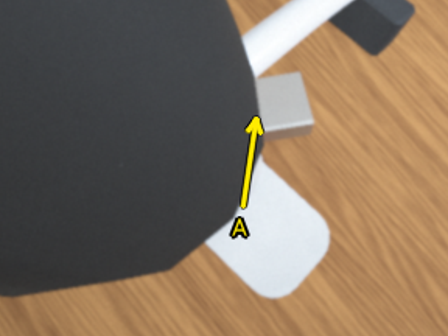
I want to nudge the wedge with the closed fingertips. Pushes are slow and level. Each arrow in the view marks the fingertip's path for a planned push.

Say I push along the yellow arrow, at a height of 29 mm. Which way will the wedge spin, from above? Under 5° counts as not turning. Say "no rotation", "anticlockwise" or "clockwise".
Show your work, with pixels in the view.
The push goes from (243, 206) to (256, 119).
In the view, it goes mostly up.
The center of mass is at (273, 113).
The push's line passes left of the center of mass.
Pushing up, left of the center of mass, turns it clockwise.
Answer: clockwise
